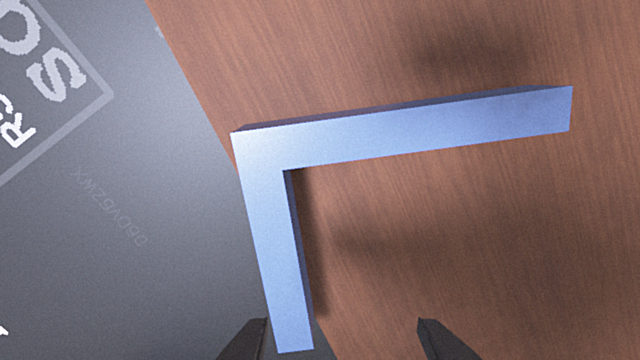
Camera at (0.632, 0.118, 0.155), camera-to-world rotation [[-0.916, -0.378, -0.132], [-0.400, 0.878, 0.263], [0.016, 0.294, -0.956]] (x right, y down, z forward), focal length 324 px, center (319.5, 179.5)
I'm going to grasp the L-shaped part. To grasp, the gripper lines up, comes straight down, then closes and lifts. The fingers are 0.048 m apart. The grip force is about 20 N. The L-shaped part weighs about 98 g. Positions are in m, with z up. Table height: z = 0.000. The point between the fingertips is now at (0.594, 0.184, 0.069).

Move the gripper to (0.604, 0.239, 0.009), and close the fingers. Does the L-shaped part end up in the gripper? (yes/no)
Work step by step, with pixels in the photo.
Open fingertips: (228, 315) and (317, 315)
Their height above the table: 0.009 m
Way in: clear.
The fingers overlap it by 0.018 m from their tips.
Width at the pads: 0.016 m
Once gripped, the pads press on it head-on.
Weight: about 98 g
Center of mass: (344, 182), 0.081 m horizontally from the middle of where it's gripped
The pads can hold that.
Answer: yes

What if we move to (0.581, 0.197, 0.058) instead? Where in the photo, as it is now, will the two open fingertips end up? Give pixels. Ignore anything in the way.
(292, 340) and (421, 340)

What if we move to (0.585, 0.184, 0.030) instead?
(298, 266) and (407, 267)

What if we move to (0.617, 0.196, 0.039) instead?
(215, 276) and (331, 276)

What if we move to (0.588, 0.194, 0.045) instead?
(281, 305) and (400, 306)
